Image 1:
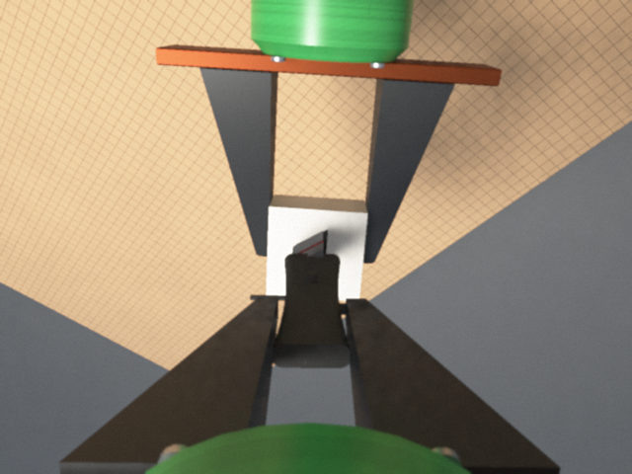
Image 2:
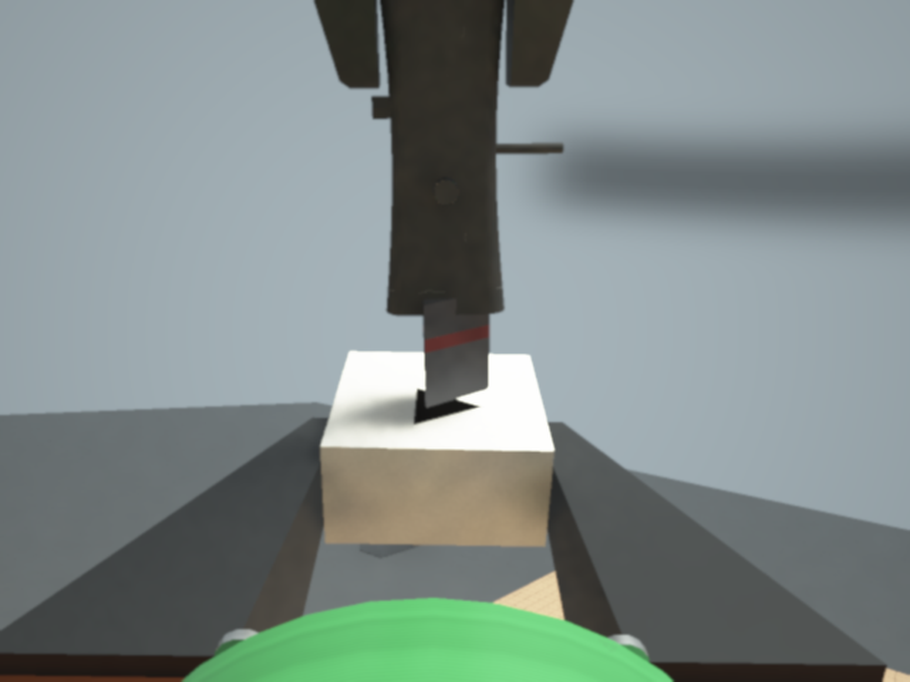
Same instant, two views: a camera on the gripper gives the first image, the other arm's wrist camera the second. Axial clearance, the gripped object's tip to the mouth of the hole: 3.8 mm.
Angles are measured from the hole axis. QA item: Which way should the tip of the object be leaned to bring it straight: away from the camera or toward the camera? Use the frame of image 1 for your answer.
The tip should be leaned 2° away from the camera.

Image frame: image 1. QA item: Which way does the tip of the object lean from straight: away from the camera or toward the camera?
The tip leans 2° toward the camera.

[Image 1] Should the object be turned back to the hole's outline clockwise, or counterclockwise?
clockwise

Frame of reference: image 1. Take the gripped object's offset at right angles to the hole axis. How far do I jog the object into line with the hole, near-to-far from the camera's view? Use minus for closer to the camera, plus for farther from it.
+1.1 mm

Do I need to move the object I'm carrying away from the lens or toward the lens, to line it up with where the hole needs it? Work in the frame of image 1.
I need to move it away from the lens.

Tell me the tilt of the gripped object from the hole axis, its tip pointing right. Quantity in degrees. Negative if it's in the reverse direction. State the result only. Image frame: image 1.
-2

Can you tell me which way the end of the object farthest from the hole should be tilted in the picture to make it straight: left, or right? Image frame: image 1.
Left

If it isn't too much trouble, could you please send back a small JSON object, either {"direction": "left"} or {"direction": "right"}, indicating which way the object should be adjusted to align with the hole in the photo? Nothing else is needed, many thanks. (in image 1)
{"direction": "right"}

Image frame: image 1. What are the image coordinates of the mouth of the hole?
(316, 245)

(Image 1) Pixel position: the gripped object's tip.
(312, 245)

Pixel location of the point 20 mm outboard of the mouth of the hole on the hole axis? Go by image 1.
(314, 264)

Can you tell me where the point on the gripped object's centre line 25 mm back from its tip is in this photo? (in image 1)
(312, 272)

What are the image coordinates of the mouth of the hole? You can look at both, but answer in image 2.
(437, 405)

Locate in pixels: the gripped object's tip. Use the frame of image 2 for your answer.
(446, 390)

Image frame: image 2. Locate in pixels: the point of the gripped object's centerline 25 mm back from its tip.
(445, 261)

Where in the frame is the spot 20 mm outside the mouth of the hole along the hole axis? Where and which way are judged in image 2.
(439, 307)

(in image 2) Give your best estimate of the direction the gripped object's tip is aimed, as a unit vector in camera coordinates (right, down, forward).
[0.01, 0.94, 0.35]

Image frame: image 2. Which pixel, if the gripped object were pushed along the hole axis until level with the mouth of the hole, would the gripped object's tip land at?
(445, 408)

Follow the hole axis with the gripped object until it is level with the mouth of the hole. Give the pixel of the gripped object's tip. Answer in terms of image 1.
(312, 242)
